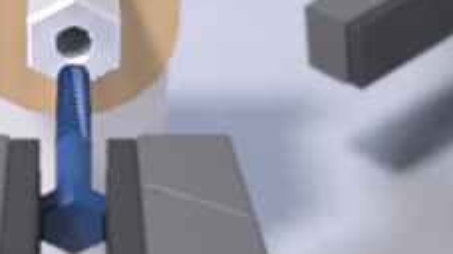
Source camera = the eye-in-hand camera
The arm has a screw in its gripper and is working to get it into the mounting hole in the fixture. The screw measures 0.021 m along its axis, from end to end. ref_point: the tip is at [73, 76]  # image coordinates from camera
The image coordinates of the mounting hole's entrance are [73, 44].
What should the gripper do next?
It's lined up and straight, so push it straight in.
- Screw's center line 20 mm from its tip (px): [73, 220]
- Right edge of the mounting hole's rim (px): [91, 44]
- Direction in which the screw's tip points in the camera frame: [0.00, -0.35, 0.94]
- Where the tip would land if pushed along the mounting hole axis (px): [73, 44]
